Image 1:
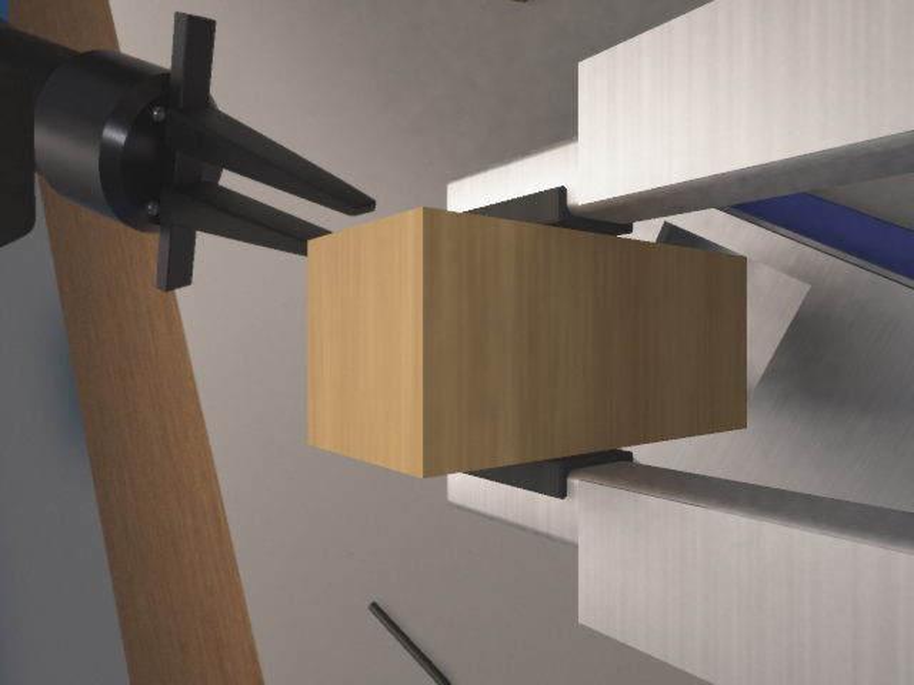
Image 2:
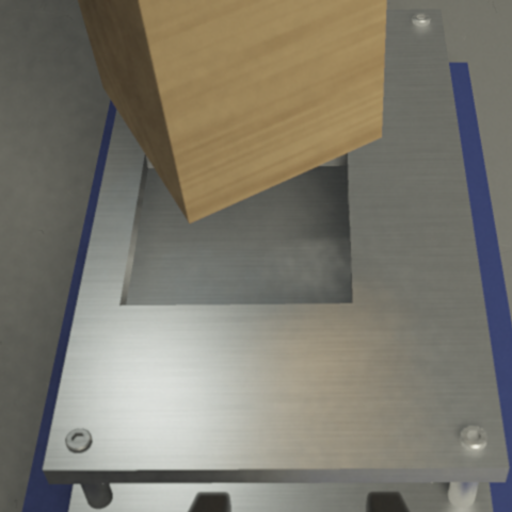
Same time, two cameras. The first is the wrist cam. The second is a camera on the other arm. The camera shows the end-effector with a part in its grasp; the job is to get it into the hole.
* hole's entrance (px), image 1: (696, 323)
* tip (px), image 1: (671, 342)
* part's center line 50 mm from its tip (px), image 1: (531, 342)
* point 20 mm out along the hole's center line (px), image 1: (660, 327)
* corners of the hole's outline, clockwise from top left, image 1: (664, 220), (811, 285), (730, 431), (607, 352)
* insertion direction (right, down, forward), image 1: [0.73, -0.08, 0.68]
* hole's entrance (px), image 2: (241, 222)
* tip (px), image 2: (238, 111)
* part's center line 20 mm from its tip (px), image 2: (227, 30)
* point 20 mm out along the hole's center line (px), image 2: (233, 148)
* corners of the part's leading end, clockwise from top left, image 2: (103, 87), (280, 15), (381, 137), (189, 223)
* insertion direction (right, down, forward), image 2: [0.03, 0.64, 0.77]
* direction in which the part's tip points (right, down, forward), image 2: [0.05, 0.54, 0.84]
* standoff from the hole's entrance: 23.8 mm
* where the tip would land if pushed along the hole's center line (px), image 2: (246, 201)
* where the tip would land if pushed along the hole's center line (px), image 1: (714, 336)

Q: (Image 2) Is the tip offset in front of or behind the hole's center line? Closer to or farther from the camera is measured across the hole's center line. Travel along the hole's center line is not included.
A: behind

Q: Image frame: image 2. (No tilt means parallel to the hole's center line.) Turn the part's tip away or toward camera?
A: toward

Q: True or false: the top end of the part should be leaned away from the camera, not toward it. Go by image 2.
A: True

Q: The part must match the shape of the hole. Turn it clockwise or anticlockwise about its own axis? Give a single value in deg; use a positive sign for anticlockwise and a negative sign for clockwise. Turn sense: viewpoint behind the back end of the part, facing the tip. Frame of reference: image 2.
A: -29.2

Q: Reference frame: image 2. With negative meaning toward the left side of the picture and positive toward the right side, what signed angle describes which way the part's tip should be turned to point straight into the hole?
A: -1.9°

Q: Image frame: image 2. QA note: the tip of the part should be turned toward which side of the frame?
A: Left

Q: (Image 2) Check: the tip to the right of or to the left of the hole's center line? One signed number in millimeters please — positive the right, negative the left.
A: 1.6

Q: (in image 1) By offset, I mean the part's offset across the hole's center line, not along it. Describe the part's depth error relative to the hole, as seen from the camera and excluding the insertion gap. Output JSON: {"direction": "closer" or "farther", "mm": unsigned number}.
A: {"direction": "closer", "mm": 4.6}

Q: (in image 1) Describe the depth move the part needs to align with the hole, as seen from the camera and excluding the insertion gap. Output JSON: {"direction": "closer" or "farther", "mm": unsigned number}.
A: {"direction": "farther", "mm": 4.6}
